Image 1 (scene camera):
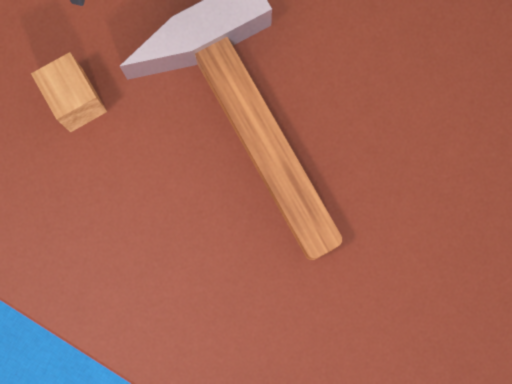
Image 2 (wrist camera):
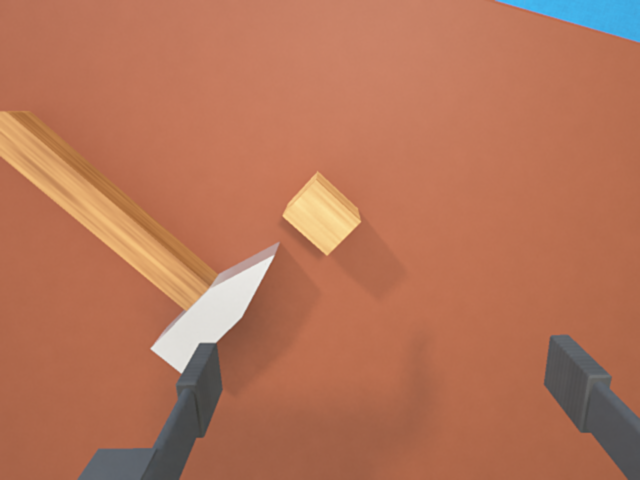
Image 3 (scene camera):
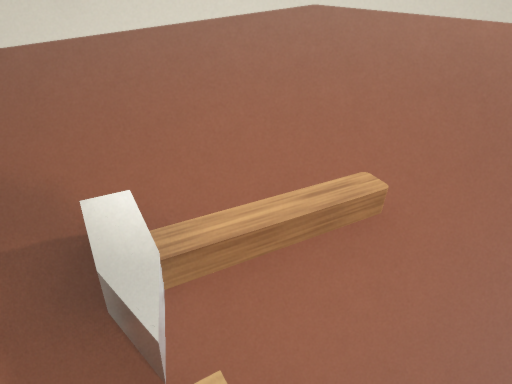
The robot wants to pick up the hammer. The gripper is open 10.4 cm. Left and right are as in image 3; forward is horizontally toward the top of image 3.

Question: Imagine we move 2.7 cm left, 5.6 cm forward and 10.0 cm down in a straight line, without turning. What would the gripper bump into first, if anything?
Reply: Nothing
